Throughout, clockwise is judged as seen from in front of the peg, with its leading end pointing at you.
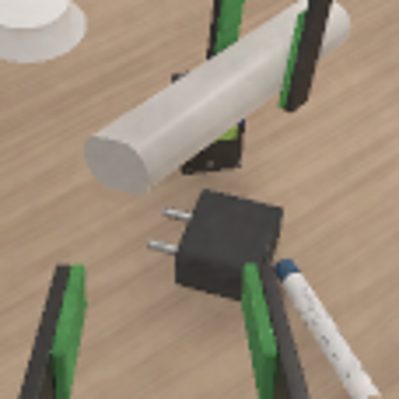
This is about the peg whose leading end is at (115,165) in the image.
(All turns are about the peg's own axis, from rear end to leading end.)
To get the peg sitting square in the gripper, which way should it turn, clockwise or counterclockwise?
Clockwise
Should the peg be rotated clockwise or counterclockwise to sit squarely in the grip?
Clockwise
